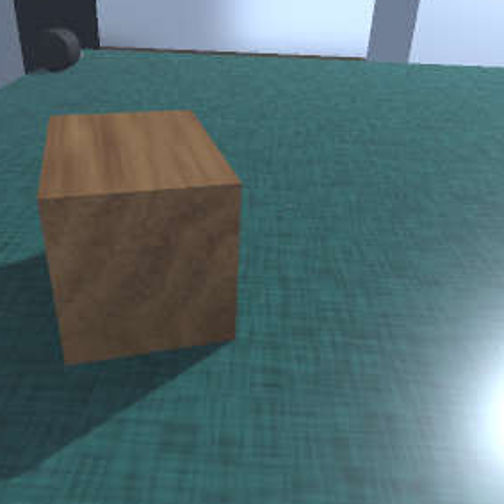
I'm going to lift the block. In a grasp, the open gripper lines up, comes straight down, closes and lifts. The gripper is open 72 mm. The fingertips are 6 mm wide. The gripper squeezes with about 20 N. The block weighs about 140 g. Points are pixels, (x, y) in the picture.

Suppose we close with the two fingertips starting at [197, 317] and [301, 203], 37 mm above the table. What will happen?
The fingers miss it, and close on air.
